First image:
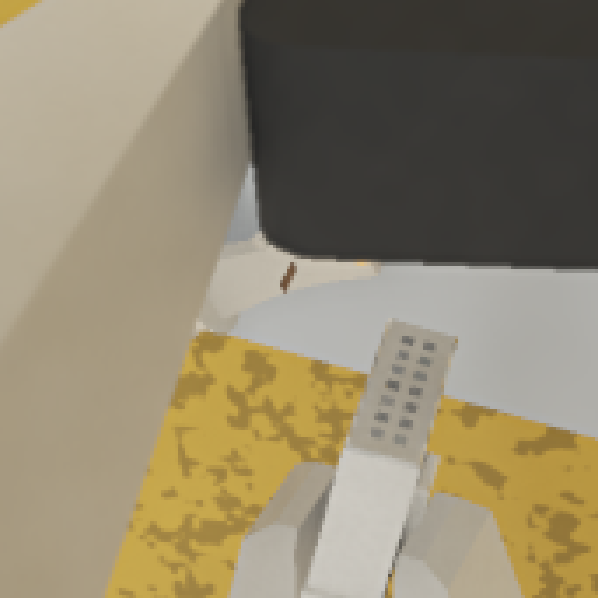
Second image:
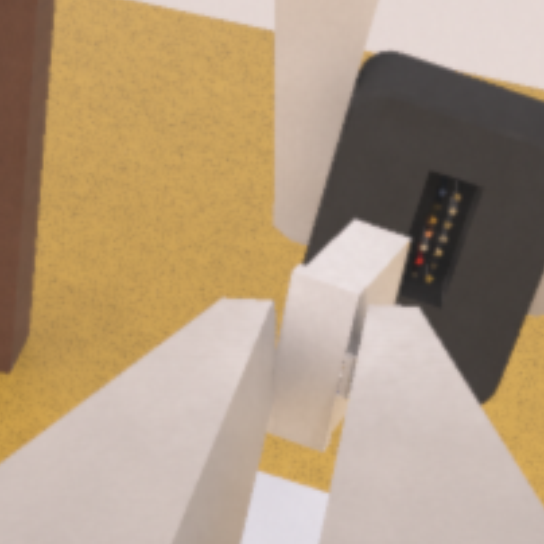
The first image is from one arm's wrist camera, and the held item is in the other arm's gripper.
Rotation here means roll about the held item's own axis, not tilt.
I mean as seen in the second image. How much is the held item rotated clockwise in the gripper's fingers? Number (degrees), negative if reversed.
+12
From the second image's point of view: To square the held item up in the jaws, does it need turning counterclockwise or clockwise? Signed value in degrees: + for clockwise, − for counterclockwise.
-12
